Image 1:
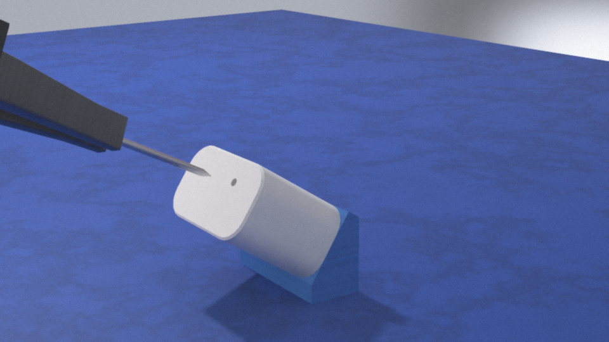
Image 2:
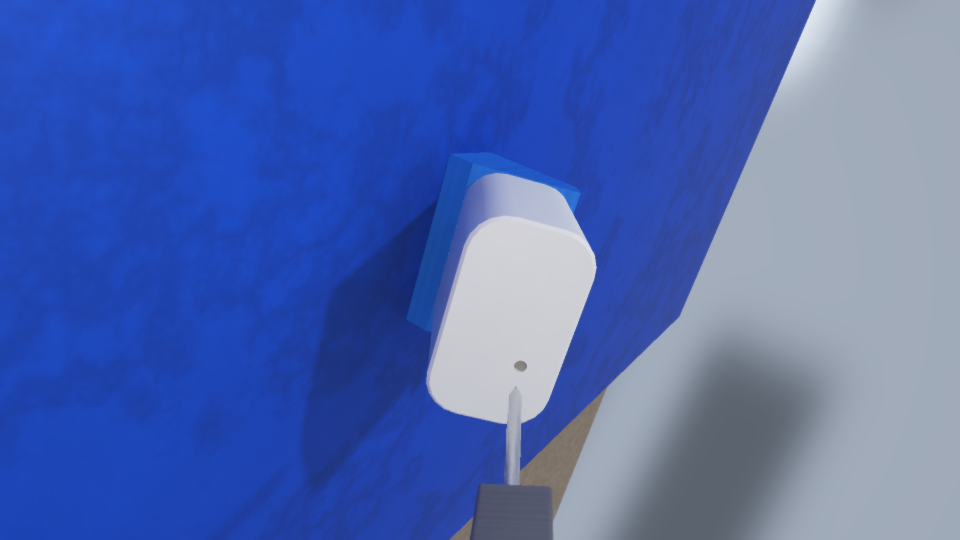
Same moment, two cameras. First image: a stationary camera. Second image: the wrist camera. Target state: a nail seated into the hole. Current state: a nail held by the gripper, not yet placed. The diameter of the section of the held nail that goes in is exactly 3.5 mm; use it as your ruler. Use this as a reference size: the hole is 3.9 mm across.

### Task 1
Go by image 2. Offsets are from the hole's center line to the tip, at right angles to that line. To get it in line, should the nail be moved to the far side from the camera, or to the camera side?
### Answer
To the far side from the camera, 1 mm.
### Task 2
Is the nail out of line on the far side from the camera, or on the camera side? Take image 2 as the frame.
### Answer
On the camera side, 1 mm.
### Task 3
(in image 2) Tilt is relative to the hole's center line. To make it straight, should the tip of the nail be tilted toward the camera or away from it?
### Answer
The tip should be tilted 2° toward the camera.
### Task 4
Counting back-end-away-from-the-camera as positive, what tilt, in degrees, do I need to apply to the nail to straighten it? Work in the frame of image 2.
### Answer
2 degrees
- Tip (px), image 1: (210, 176)
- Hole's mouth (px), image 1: (233, 182)
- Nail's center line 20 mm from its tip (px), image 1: (174, 161)
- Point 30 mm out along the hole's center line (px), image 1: (182, 155)
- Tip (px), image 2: (515, 386)
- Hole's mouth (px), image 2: (520, 366)
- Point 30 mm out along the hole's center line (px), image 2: (529, 428)
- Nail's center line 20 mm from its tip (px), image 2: (513, 429)
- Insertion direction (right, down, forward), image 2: [-0.02, -0.37, 0.93]
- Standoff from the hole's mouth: 12 mm
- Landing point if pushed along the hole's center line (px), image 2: (512, 364)
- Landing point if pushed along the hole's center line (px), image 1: (231, 186)
